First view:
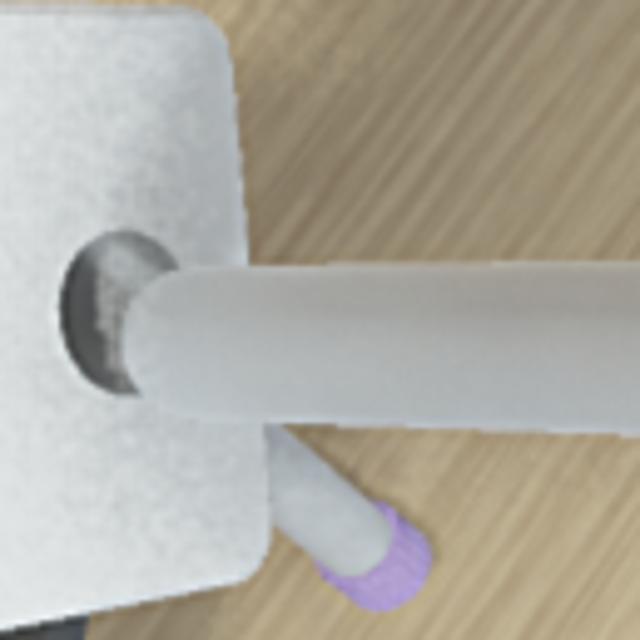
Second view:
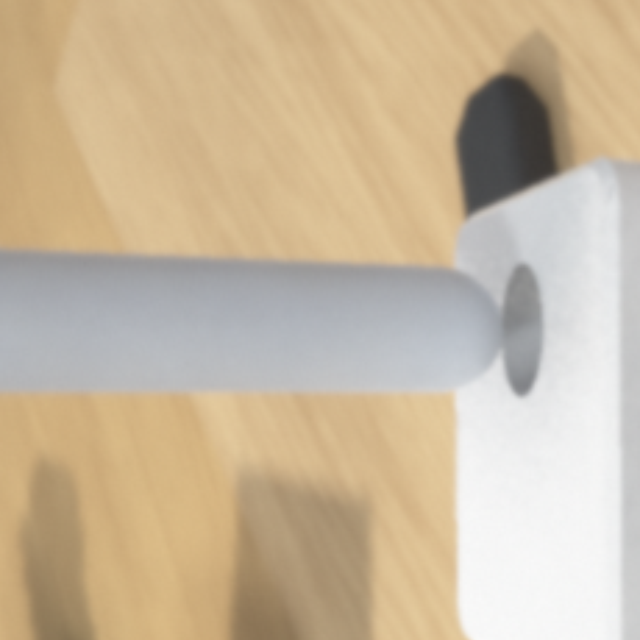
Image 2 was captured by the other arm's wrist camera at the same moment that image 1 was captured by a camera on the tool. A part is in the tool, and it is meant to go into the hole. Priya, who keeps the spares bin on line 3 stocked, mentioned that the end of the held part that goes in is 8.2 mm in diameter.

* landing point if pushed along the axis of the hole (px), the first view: (127, 342)
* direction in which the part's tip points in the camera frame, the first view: [-0.81, -0.07, 0.58]
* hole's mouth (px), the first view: (127, 313)
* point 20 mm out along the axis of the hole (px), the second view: (207, 317)
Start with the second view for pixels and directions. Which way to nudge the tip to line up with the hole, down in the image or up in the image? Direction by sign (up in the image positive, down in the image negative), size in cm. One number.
0.01
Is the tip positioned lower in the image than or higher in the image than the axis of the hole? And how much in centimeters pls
lower, 0.01 cm
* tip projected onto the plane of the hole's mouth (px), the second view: (528, 331)
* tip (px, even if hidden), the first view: (152, 342)
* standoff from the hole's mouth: 0.20 cm
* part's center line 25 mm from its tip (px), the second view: (83, 322)
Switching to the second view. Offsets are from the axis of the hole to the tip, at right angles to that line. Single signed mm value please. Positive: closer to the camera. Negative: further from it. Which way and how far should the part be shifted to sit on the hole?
-1.6
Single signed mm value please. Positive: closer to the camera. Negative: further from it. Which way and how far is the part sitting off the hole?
1.6
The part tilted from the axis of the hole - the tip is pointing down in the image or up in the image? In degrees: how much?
up, 1°
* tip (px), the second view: (499, 330)
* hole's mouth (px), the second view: (521, 330)
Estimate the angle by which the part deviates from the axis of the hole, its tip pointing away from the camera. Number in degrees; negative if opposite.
0
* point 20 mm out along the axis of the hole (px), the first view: (389, 314)
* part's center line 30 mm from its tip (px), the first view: (558, 347)
